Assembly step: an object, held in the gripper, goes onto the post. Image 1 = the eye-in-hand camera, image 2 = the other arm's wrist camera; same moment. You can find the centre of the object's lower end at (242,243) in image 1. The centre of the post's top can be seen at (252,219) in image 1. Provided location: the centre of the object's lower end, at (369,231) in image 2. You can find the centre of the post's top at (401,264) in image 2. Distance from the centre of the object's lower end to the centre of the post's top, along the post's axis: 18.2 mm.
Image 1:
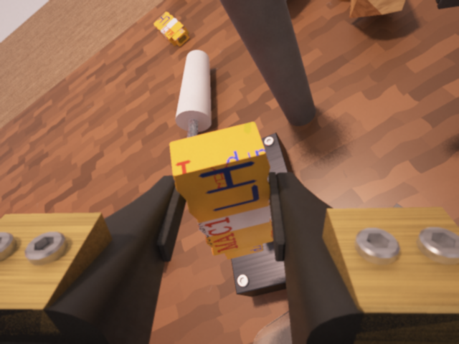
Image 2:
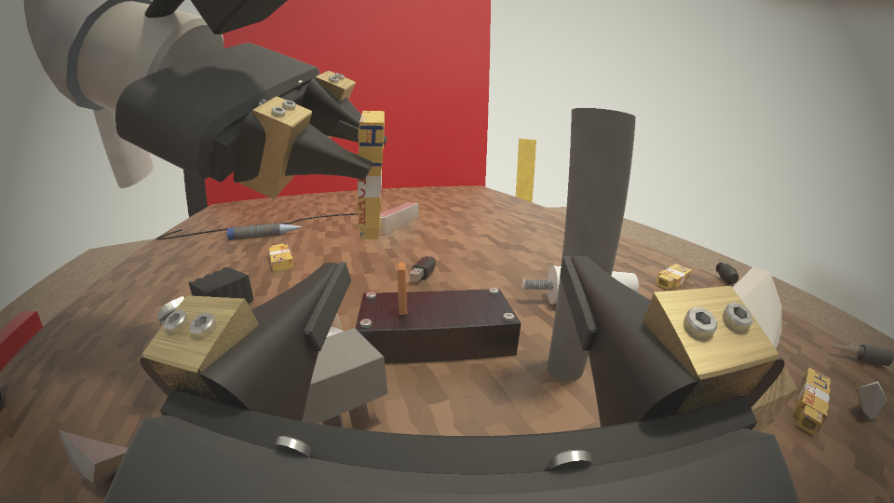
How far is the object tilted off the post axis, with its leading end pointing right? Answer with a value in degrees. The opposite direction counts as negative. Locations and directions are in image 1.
-17.6

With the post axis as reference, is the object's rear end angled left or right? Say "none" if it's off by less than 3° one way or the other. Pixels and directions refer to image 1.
right

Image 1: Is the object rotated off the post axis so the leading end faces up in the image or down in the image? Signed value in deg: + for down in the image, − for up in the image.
7.3

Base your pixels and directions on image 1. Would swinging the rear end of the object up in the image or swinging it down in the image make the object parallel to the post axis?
down

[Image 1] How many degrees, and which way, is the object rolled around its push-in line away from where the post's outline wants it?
3.9° counterclockwise.

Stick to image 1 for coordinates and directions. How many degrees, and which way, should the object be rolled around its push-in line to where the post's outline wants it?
3.9° clockwise.

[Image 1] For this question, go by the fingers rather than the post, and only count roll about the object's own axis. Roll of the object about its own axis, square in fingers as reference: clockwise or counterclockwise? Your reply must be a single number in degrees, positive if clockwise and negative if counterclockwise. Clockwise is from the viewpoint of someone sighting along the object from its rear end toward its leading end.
-12.7

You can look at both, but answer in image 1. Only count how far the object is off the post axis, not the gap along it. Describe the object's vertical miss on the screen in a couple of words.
Too far down

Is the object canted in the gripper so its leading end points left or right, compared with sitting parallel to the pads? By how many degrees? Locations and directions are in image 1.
right, 3.3°

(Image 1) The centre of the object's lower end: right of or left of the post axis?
right

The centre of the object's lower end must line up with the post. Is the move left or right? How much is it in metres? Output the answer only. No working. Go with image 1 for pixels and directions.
left, 0.0026 m

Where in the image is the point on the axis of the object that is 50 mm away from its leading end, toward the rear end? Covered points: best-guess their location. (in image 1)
(221,169)

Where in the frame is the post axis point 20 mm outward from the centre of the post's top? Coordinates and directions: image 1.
(234,205)

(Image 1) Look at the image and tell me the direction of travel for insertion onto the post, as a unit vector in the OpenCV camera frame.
[0.43, 0.41, 0.80]

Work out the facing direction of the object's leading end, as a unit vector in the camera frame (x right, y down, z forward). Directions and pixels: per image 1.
[0.14, 0.56, 0.82]

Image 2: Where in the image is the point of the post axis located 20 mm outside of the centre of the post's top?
(400,227)

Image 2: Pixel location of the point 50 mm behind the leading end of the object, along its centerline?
(371,134)

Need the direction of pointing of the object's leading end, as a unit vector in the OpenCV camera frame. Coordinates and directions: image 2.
[-0.14, 0.78, 0.61]

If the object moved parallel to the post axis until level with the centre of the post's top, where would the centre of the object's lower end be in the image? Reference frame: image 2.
(371,265)

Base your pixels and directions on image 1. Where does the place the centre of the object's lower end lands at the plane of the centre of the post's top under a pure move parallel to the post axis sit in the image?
(259,252)

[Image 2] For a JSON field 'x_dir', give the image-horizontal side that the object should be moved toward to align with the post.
right
